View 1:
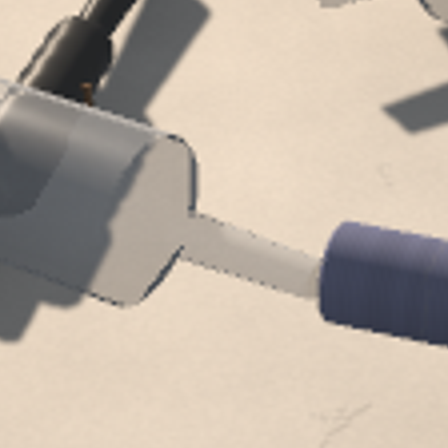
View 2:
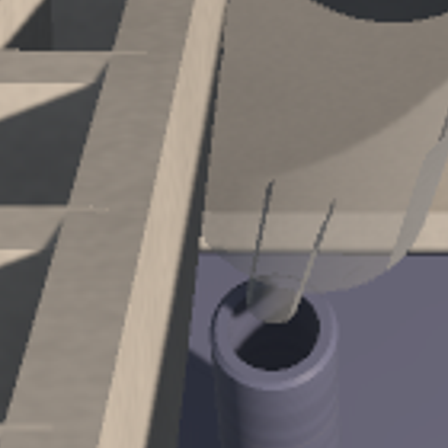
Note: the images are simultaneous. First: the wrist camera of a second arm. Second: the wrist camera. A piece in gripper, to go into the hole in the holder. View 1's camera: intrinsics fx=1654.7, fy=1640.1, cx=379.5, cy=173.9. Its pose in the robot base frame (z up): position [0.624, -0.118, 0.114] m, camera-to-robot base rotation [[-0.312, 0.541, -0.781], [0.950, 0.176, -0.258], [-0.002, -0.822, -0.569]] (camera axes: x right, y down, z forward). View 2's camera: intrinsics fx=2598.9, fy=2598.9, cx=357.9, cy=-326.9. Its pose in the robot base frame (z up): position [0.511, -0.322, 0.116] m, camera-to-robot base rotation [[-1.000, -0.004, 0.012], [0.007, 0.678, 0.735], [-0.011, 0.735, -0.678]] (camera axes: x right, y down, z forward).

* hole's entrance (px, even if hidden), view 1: (333, 270)
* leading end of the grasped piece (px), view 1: (316, 280)
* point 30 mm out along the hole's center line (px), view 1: (21, 208)
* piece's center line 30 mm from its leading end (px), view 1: (35, 181)
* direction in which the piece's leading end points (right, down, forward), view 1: [0.89, 0.29, -0.36]
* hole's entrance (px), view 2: (273, 328)
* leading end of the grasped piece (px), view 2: (272, 299)
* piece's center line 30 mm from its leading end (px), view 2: (334, 73)
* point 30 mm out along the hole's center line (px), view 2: (258, 88)
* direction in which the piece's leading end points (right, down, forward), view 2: [-0.15, 0.64, 0.75]
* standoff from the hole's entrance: 1.6 mm
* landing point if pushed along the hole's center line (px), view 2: (272, 310)
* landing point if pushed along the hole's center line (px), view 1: (333, 283)
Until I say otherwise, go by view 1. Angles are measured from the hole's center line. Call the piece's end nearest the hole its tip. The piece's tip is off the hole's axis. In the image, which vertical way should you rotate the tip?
Up
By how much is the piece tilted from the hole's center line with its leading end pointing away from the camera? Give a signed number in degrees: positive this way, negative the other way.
-6
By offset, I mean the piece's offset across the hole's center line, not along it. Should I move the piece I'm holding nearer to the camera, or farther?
I should move it nearer.
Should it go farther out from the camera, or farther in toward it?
Farther in toward the camera, 0.8 mm.
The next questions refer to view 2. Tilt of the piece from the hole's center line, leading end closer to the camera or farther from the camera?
farther
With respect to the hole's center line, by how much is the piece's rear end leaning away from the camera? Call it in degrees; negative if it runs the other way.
-3
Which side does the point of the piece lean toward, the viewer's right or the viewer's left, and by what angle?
The viewer's left, 9°
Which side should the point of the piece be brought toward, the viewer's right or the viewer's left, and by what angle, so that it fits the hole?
The viewer's right, 9°
